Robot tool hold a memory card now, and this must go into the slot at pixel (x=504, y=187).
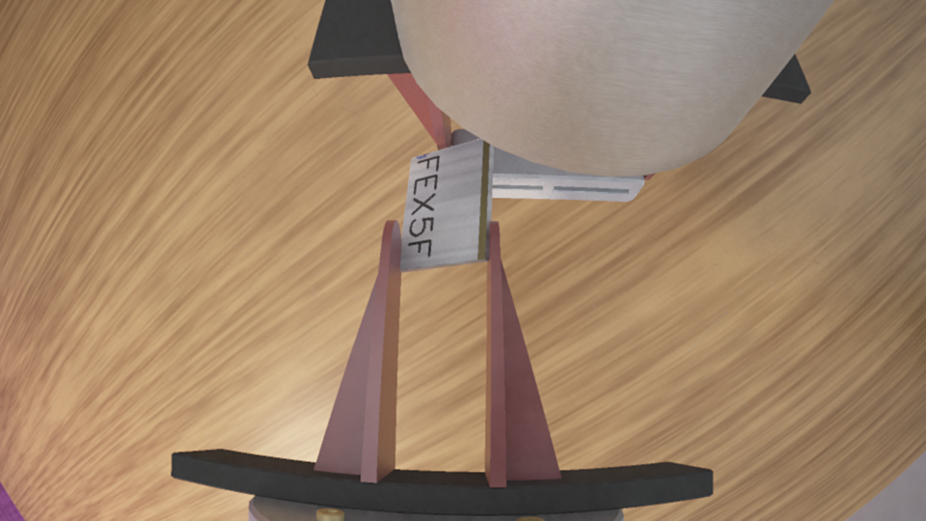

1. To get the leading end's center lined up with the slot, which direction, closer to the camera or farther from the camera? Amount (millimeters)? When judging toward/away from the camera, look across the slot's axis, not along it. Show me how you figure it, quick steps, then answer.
Leading end at [451, 148], slot at [504, 187]
Gap along the axis ≈ 2.0 mm
Pushed straight in, it lands at [451, 142]
Its miss has a component of 45.2 px closer to the camera
Scale that way ≈ 1.77 px/mm
Offset = 45.2 / 1.77 = 25.5 mm
Answer: 25.5 mm farther
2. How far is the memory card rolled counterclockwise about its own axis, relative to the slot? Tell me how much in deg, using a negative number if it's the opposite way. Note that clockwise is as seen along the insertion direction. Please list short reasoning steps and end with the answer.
Across its leading end, its midline runs from [413, 159] to [492, 137]
Matched to the slot, that would run from [405, 147] to [497, 151]
So it's rolled about 30° counterclockwise
Answer: 30
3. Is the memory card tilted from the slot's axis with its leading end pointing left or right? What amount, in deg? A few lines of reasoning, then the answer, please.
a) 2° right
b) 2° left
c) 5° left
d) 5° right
Leading end at [451, 148]
30 mm back along its center line: [442, 258]
If it were straight, that would be at [447, 258]
The difference has a component of 5.7 px left
At about 4.29 px/mm, that's 5.7 / 4.29 = 1.3 mm
Its back end leans asin(1.3 / 30) = 2° that way, so its leading end points right
Answer: a
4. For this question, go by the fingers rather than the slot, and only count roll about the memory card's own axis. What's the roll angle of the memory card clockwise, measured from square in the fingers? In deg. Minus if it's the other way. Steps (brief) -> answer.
Across its leading end, its midline runs from [413, 159] to [492, 137]
Square in the fingers, that would run from [405, 147] to [497, 151]
So it's rolled about 30° counterclockwise
Answer: -30
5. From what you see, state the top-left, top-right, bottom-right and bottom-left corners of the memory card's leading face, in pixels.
[411, 157], [490, 135], [494, 139], [415, 161]
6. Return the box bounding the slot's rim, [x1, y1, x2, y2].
[463, 184, 544, 191]
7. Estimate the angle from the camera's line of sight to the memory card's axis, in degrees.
57
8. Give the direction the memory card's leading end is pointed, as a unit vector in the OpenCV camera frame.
[0.06, -0.94, 0.33]
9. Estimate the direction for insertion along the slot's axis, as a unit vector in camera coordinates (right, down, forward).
[0.02, -0.95, 0.32]
